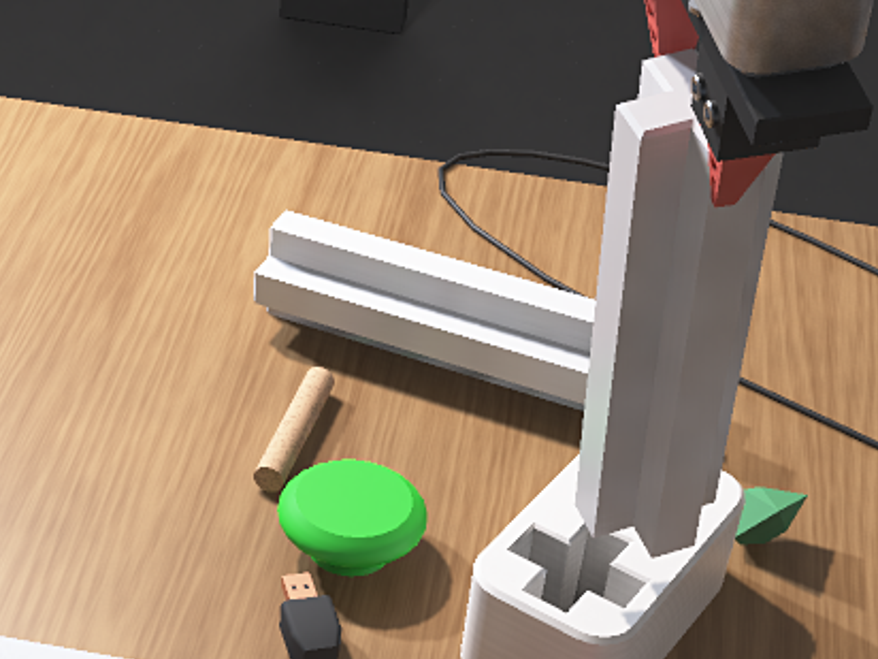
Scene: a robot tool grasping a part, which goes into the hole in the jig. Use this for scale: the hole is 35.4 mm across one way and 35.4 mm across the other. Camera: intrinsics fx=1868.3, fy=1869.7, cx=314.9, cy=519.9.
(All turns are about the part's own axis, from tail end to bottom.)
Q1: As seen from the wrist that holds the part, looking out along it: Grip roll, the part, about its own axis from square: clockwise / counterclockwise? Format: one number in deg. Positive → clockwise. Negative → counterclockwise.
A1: -8.9

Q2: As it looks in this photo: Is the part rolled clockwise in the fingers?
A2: no

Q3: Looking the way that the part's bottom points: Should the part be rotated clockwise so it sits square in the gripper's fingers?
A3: yes

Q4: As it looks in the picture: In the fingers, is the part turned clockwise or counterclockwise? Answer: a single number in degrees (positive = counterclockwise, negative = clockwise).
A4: 8.9
